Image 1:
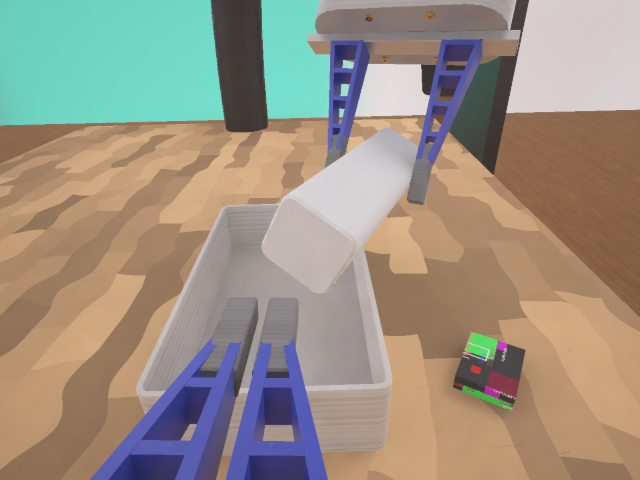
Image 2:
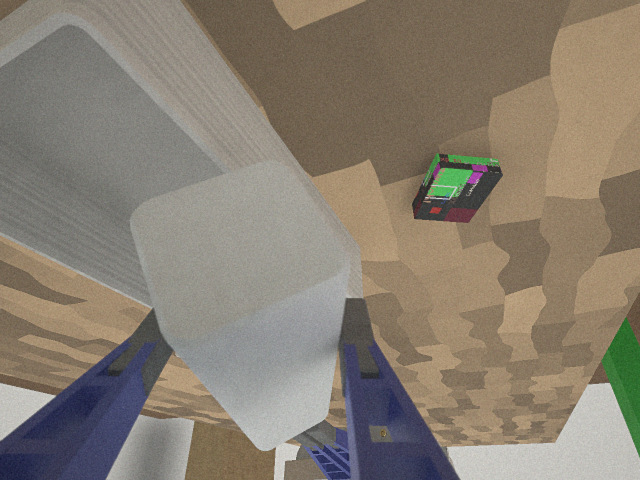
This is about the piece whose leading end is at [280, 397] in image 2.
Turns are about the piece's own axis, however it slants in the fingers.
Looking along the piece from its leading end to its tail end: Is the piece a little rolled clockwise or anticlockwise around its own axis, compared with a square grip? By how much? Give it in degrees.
clockwise, 28 degrees
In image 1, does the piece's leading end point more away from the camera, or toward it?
toward
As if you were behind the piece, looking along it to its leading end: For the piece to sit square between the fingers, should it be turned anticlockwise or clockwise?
clockwise
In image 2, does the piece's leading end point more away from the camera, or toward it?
away
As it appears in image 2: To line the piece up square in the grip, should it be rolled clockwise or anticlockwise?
clockwise
